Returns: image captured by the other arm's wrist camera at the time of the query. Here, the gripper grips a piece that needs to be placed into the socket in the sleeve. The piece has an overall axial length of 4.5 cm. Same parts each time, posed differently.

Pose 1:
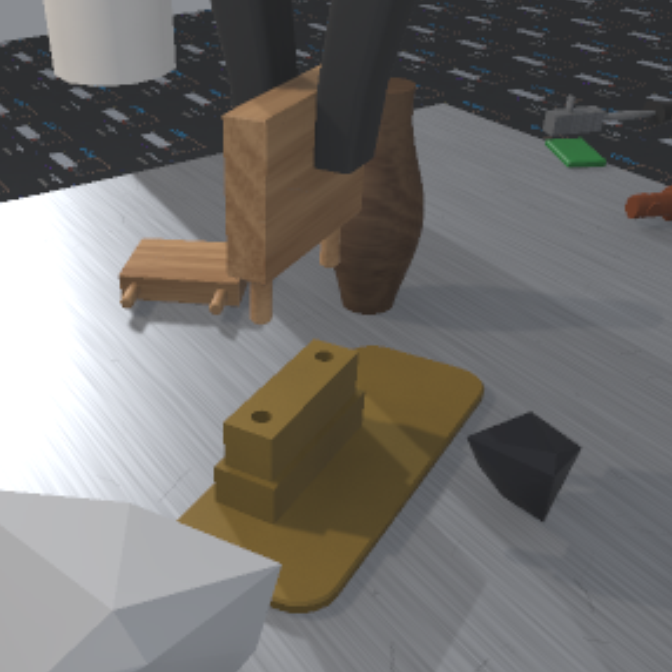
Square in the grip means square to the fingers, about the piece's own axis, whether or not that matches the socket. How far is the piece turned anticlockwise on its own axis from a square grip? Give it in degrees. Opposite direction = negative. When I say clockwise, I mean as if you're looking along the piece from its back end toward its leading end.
0
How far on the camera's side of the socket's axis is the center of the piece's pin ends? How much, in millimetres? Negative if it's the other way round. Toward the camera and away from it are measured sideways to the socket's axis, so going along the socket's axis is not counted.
0
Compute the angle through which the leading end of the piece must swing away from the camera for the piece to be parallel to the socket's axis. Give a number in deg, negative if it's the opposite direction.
0
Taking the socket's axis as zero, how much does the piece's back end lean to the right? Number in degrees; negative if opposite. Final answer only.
0
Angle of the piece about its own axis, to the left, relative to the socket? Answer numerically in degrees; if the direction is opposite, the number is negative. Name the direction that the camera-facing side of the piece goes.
0
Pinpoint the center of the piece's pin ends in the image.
[296, 291]
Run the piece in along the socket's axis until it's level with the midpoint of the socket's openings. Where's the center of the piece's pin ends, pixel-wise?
[294, 385]

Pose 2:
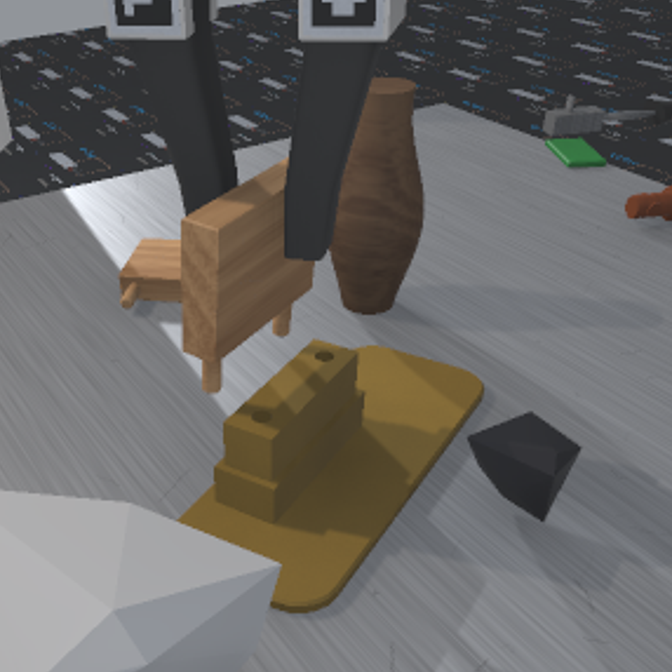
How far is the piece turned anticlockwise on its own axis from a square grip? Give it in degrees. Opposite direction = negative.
-16
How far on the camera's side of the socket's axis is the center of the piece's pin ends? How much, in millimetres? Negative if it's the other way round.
-5
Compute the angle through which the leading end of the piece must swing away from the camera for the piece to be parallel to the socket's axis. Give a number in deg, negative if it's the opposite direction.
-2
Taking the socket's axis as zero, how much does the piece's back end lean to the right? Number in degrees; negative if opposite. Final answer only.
4
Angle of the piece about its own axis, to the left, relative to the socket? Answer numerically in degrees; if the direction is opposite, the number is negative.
1
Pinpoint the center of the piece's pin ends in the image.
[247, 360]
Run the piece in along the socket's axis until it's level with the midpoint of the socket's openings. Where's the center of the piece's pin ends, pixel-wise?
[247, 373]

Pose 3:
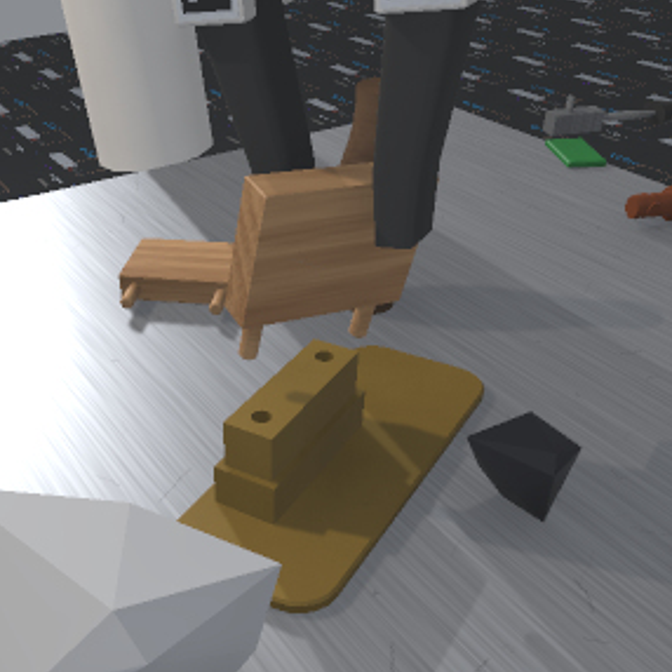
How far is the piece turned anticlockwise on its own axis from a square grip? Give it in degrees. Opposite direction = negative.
-31
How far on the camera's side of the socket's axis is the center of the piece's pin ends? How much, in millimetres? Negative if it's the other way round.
-6
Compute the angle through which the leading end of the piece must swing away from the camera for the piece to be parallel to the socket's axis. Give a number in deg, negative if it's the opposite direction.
-6
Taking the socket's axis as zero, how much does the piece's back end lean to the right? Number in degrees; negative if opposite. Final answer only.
10
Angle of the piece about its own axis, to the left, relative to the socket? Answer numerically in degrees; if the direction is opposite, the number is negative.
31
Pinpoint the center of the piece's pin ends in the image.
[304, 344]
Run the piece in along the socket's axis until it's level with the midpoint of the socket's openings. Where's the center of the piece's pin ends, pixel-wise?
[303, 372]

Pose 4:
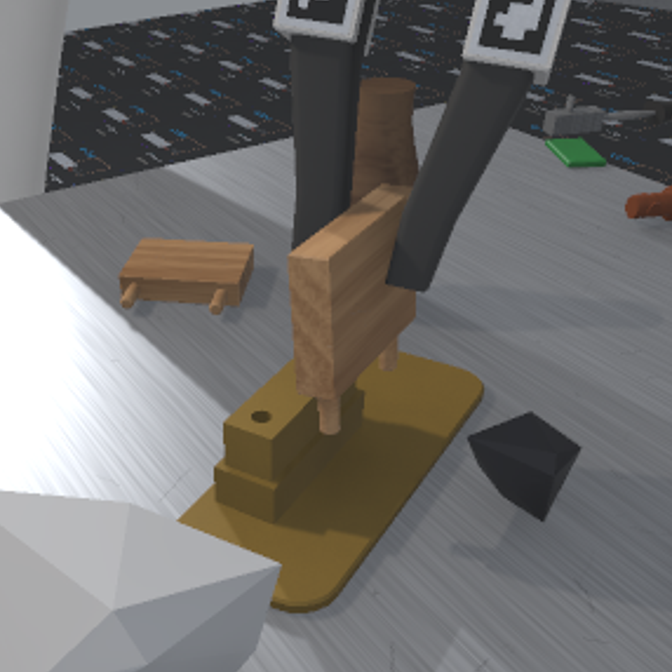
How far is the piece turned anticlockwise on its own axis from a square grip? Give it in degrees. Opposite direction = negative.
-12
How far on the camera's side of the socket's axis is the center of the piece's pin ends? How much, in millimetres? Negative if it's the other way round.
5
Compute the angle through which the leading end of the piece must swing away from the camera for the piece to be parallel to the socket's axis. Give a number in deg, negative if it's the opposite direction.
3
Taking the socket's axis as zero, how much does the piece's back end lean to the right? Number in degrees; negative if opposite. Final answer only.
-5
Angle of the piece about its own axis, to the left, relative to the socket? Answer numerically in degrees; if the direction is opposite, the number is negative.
0
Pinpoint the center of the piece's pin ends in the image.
[360, 398]
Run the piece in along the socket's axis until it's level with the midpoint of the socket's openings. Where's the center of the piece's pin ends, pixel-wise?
[360, 399]

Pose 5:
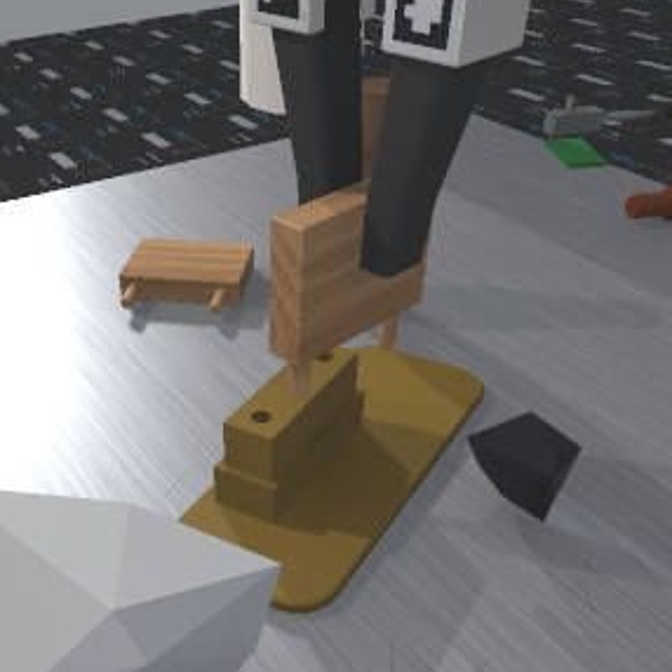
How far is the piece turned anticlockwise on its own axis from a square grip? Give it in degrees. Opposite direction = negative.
0
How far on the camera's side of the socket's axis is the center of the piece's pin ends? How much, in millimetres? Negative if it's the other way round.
-3
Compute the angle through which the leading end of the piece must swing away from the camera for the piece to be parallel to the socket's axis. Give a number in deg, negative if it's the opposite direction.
0
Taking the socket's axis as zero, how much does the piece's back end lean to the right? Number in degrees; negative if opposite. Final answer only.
0
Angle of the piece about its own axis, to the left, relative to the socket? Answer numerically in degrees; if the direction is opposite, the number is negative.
15
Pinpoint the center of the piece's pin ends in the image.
[344, 369]
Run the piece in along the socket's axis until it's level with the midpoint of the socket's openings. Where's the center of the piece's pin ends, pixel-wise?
[343, 380]

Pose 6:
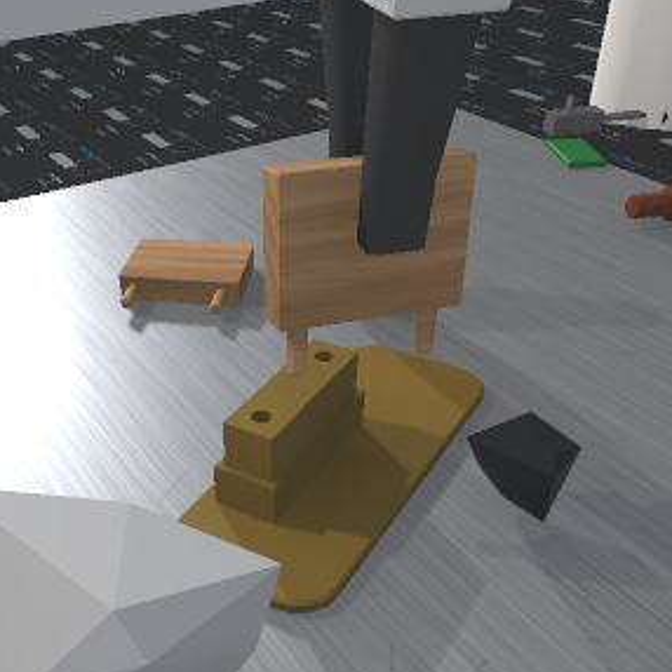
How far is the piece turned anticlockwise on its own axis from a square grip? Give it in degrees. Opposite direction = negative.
6
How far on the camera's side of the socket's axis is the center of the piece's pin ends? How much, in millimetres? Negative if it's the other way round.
9
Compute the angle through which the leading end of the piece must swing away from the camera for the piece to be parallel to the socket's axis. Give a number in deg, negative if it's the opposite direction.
9
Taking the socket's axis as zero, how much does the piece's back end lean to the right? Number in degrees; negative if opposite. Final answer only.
-1
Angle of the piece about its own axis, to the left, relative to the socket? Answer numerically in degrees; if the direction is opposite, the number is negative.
39
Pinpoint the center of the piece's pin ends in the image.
[360, 361]
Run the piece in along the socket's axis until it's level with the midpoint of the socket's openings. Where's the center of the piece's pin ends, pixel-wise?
[357, 407]

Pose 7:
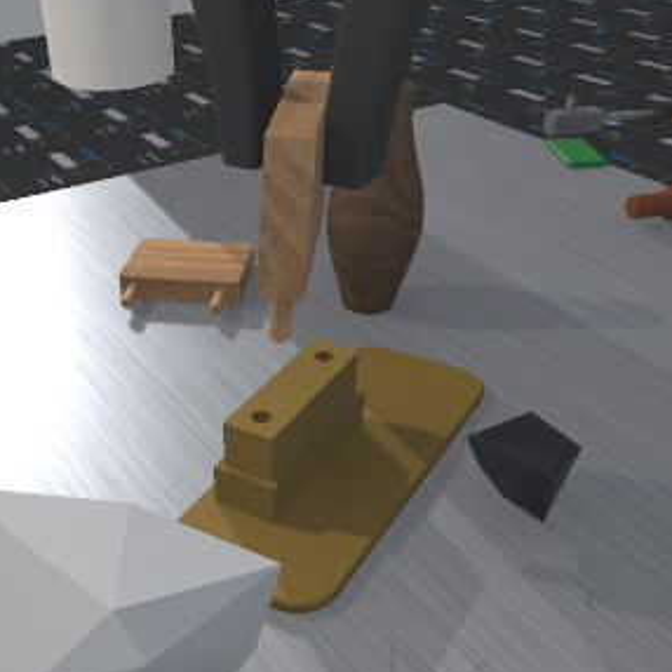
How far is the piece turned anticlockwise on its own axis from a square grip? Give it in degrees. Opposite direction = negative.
23
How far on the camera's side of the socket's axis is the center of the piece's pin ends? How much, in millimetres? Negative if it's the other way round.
3
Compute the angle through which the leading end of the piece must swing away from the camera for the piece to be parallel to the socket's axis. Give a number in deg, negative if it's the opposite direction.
0
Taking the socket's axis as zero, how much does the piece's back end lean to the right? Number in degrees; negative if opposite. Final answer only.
3
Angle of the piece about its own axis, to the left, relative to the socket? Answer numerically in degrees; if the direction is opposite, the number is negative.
-23
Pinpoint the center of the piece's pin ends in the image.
[288, 304]
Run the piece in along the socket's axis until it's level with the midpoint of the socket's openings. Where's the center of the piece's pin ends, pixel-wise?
[287, 392]

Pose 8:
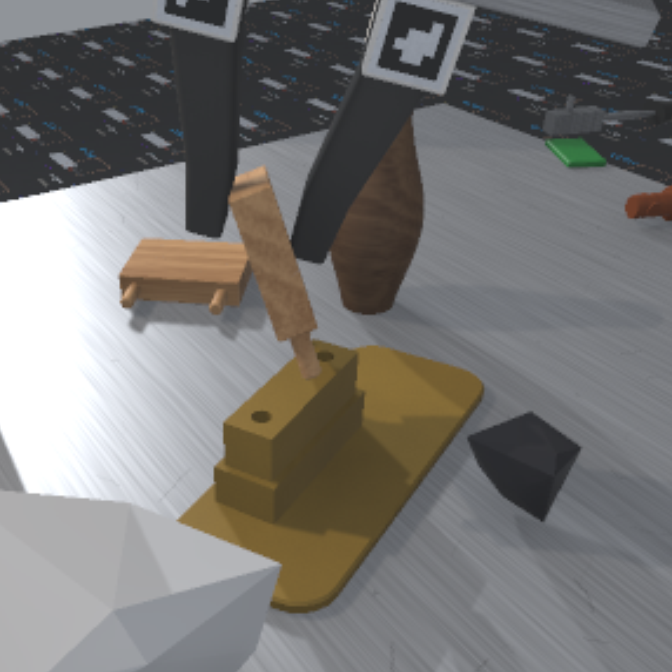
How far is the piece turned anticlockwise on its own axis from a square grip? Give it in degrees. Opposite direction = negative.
4
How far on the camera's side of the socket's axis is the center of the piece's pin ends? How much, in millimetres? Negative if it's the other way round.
-6
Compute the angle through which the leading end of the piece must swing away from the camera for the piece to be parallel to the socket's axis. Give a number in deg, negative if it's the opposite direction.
13
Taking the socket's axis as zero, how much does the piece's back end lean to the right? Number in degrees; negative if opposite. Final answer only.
-20
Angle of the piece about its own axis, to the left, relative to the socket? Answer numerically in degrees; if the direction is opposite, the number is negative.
-35
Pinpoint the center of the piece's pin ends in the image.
[307, 355]
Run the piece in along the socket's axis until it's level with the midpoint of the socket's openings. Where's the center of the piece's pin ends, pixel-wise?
[307, 372]
